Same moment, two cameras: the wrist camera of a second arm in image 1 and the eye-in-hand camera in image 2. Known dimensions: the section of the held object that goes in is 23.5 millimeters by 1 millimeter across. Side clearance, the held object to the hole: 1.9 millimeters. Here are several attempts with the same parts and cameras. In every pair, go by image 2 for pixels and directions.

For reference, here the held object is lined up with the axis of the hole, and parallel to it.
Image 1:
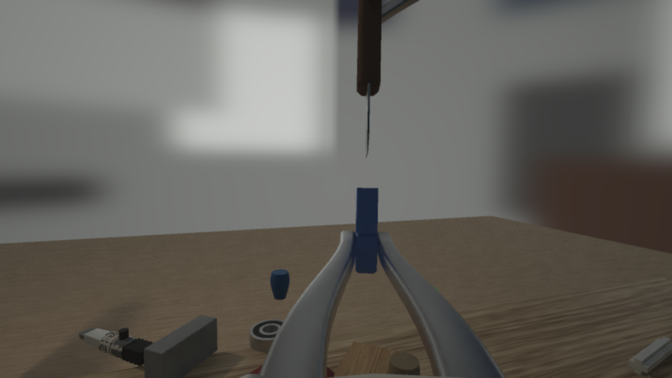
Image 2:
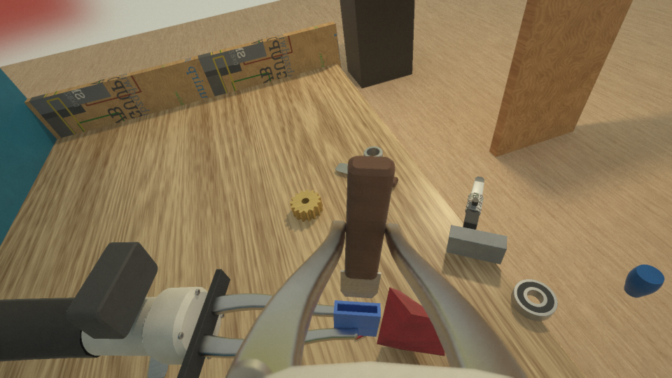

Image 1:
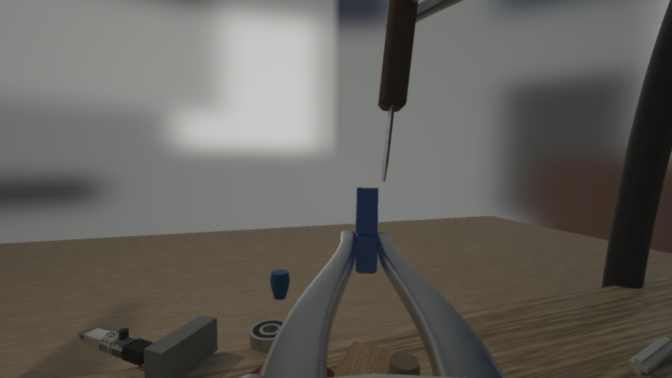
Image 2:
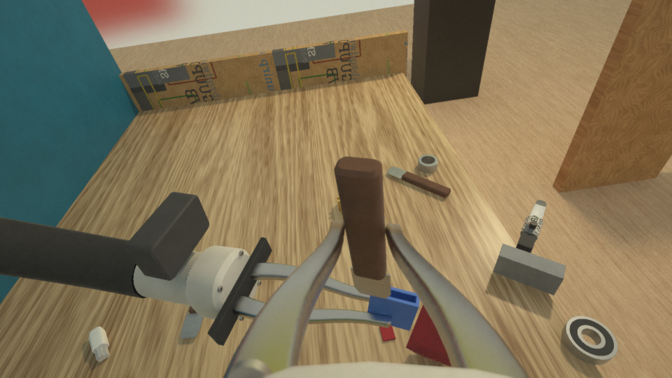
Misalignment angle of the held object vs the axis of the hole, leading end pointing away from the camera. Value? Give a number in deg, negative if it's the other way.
5
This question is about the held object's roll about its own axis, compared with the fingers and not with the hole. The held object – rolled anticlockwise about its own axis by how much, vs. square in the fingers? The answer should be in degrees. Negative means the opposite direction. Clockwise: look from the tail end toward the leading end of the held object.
-13
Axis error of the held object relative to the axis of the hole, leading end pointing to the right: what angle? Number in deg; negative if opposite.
7
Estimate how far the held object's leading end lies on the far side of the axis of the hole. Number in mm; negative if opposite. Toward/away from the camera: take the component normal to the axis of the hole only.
-7
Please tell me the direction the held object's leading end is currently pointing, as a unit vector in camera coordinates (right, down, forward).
[0.13, 0.68, 0.72]
